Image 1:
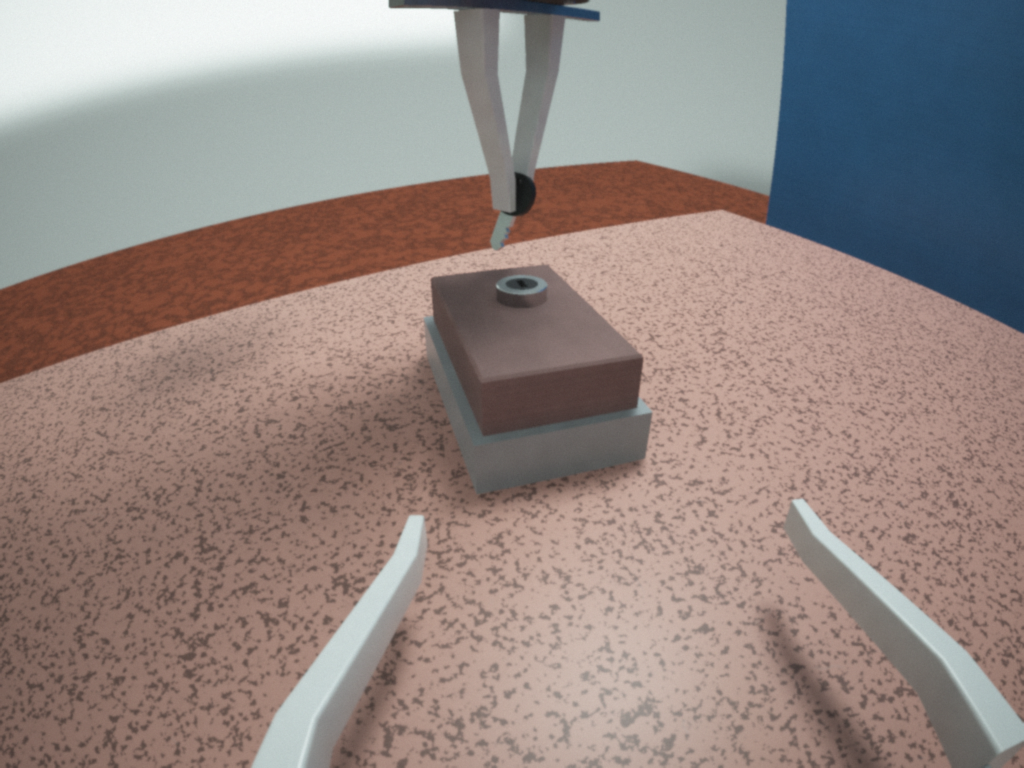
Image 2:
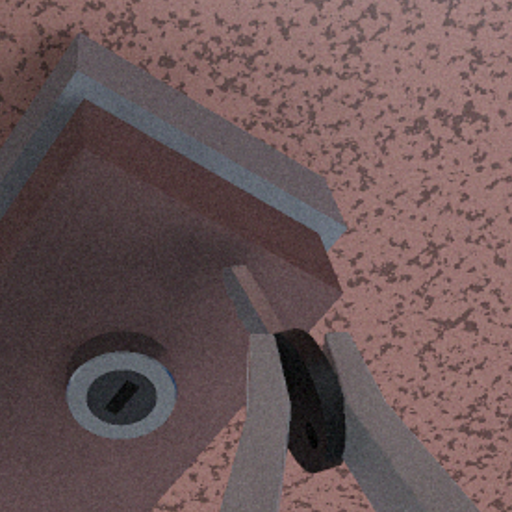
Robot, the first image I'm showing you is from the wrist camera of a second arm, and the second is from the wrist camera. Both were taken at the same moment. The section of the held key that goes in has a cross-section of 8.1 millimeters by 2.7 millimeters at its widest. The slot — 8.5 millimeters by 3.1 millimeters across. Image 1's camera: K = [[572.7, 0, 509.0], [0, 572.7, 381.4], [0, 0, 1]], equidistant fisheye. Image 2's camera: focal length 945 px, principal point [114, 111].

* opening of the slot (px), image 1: [521, 283]
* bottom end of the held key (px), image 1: [495, 249]
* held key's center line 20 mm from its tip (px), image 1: [509, 211]
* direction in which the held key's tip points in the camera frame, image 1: [-0.33, 0.85, 0.41]
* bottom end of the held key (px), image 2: [229, 271]
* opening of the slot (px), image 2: [121, 397]
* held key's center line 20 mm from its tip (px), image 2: [278, 355]
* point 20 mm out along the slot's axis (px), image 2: [124, 475]
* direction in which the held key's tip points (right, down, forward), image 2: [-0.31, -0.56, 0.77]
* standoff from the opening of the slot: 4.0 mm
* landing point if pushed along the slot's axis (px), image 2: [226, 259]
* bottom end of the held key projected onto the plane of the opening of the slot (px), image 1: [496, 257]
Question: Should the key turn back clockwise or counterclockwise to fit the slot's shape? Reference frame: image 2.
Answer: clockwise
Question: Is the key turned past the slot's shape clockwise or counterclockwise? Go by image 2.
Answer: counterclockwise
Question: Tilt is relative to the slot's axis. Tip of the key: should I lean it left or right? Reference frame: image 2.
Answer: Right.
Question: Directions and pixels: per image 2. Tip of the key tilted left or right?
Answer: Left
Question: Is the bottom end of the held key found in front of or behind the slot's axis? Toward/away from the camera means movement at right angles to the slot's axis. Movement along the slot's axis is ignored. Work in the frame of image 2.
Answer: in front
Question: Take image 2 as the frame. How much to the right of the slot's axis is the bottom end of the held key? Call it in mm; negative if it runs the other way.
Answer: 23.1
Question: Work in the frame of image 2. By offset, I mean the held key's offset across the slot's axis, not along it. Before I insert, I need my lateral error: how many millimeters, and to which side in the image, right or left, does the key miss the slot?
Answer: 23.1 mm, right
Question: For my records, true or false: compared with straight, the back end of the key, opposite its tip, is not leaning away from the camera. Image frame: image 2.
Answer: False
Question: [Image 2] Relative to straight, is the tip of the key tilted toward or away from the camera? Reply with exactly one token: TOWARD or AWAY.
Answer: TOWARD
